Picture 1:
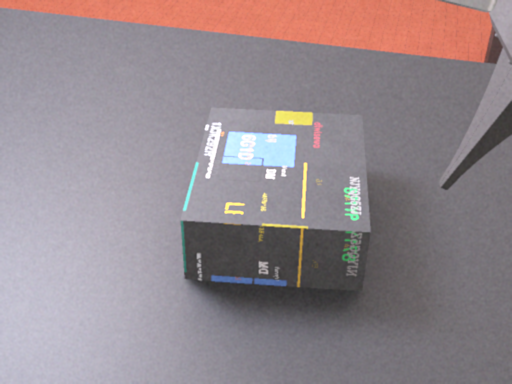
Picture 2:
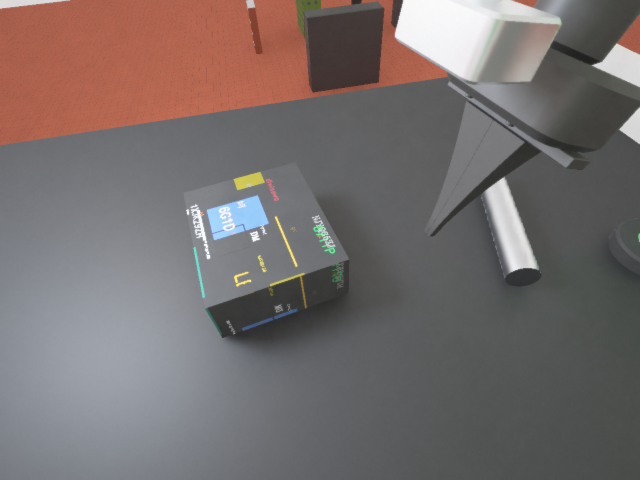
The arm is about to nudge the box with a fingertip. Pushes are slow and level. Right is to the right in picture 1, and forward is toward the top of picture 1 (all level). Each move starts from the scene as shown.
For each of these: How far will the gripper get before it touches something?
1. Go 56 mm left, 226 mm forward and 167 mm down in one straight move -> About 175 mm
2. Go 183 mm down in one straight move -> About 169 mm
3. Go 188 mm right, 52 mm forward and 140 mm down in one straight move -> About 231 mm
